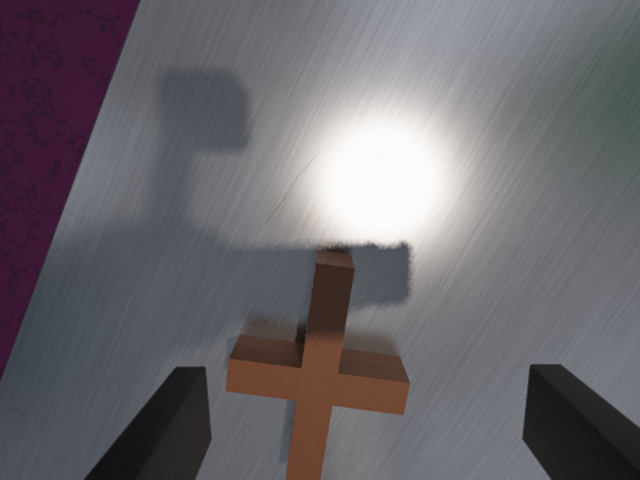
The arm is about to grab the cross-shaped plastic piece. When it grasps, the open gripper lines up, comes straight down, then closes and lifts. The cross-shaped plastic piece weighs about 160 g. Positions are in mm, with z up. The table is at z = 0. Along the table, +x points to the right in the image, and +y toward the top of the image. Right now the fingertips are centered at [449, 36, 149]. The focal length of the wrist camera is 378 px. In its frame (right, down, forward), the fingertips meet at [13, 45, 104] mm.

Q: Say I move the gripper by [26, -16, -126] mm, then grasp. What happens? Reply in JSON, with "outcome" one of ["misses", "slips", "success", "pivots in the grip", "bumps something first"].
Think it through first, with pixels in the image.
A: Open fingertips: [316, 299] and [459, 297]
Their height above the table: 23 mm
Way in: a finger hits the cross-shaped plastic piece at [307, 323].
Answer: {"outcome": "bumps something first"}

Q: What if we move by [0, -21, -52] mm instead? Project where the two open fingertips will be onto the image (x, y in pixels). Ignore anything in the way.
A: [249, 372] and [456, 370]

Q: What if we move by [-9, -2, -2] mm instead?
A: [181, 405] and [488, 404]

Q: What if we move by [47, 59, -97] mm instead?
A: [355, 176] and [533, 173]

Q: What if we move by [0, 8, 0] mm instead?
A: [207, 379] and [528, 377]

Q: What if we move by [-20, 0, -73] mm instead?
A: [214, 306] and [401, 304]
